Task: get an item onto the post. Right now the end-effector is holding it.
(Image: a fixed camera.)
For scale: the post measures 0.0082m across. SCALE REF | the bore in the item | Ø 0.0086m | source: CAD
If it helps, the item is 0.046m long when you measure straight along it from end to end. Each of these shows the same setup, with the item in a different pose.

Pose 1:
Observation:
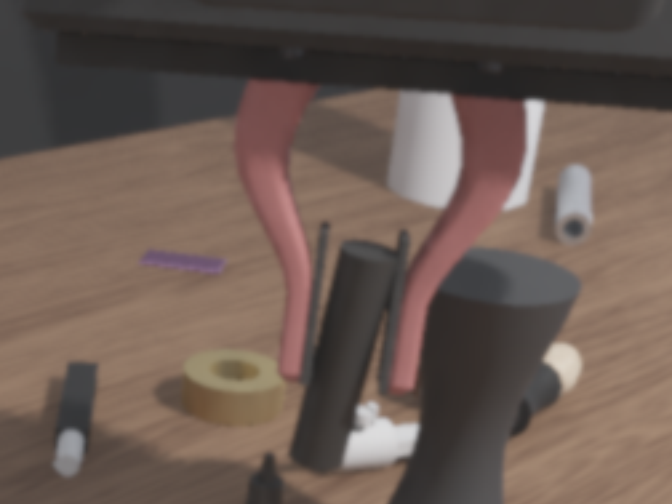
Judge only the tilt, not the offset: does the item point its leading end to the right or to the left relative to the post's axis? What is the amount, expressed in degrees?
6° left

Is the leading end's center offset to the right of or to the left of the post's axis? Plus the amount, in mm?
9.6 mm right
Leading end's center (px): (315, 458)
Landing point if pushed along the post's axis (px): (315, 461)

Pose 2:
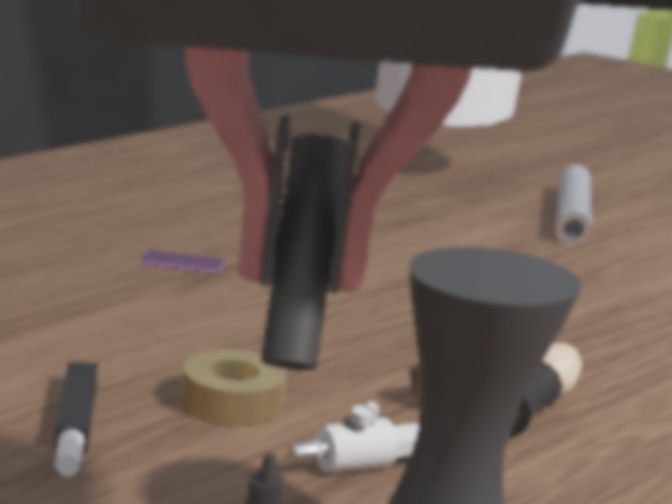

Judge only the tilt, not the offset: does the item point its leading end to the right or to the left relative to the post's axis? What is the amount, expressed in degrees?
1° left

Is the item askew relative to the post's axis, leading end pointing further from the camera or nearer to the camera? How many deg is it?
32° nearer

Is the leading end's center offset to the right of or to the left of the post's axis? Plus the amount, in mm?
1.6 mm right
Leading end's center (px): (288, 366)
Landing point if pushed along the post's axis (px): (277, 455)
